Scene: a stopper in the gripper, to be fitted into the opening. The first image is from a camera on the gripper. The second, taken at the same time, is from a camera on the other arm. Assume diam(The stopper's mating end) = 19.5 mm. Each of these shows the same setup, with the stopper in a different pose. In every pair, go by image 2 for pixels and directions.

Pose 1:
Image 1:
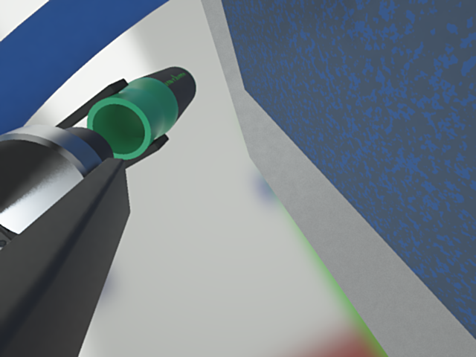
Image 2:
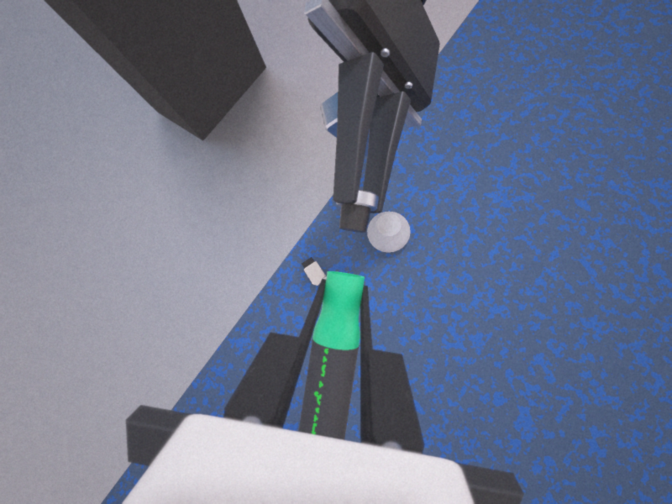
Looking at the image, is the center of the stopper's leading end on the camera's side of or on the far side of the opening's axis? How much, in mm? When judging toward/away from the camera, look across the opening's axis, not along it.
0.0 mm
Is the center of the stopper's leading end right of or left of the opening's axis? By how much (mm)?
0.0 mm
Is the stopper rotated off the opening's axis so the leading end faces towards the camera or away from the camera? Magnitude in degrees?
0°
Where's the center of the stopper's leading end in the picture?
(352, 230)
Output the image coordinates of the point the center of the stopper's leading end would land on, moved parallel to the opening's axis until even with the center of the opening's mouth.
(345, 274)
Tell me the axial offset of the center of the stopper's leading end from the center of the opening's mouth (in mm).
29.2 mm

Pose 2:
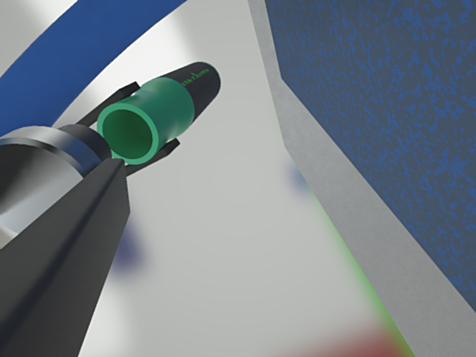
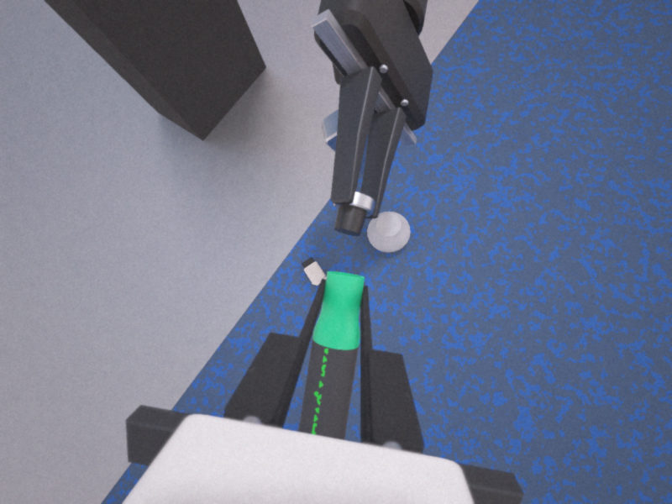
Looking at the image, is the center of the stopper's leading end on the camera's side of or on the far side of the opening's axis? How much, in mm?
Far side, 1.3 mm
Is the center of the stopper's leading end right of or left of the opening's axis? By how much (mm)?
Left, 3.5 mm
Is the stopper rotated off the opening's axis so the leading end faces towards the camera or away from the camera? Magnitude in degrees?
Towards, 7°
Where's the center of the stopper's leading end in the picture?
(347, 232)
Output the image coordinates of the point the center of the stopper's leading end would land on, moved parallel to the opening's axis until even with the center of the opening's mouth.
(340, 273)
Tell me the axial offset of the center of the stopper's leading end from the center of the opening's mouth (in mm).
27.6 mm
